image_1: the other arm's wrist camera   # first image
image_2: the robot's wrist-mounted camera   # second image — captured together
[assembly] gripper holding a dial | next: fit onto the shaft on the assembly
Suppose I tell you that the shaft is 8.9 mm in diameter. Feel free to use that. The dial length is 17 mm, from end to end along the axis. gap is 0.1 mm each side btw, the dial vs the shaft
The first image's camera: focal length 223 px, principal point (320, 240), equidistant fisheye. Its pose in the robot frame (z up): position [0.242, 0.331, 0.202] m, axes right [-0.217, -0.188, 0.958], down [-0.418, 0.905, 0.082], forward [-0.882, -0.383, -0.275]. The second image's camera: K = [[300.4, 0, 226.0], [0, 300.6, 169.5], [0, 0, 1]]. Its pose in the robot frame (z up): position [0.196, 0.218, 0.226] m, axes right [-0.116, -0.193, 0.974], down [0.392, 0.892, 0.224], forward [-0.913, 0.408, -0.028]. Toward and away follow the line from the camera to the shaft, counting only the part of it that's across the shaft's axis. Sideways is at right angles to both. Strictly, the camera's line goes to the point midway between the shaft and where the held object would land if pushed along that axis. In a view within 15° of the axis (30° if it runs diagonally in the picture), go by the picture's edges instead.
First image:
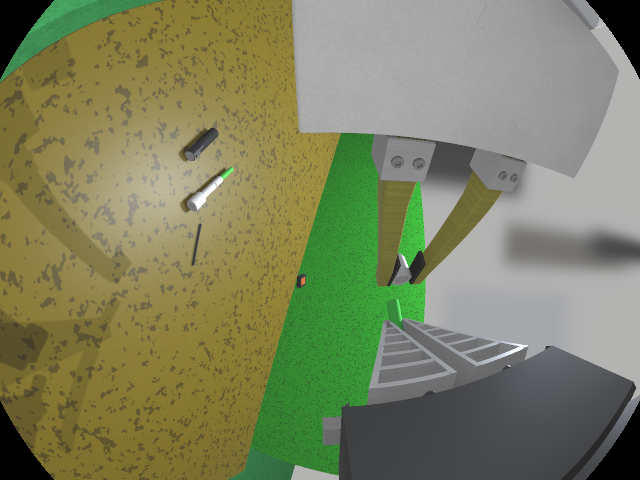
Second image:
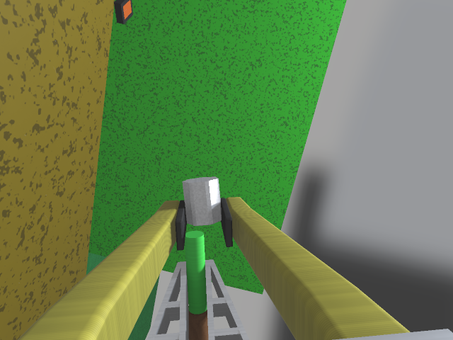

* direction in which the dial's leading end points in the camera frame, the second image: [0.09, 0.99, 0.10]
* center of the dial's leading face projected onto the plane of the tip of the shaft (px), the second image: (205, 244)
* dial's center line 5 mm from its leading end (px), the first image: (399, 273)

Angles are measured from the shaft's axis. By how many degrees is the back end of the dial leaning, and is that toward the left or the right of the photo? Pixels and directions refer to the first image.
5°, toward the left.
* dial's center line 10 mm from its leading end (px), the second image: (202, 197)

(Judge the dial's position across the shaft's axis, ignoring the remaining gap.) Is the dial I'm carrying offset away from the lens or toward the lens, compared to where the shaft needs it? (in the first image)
It's offset toward the lens.

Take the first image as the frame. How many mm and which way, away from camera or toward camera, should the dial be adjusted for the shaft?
9.6 mm away from the camera.
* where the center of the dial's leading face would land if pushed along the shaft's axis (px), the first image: (404, 293)

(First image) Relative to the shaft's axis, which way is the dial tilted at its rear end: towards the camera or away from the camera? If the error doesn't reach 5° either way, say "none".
none

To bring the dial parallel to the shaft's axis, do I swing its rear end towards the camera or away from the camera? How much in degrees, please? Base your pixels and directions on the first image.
3° towards
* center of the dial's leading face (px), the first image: (401, 279)
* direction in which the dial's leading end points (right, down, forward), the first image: [0.07, 0.73, -0.68]
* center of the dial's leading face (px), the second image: (204, 220)
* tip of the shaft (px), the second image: (194, 234)
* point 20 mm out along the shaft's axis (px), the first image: (388, 277)
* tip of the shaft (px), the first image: (392, 301)
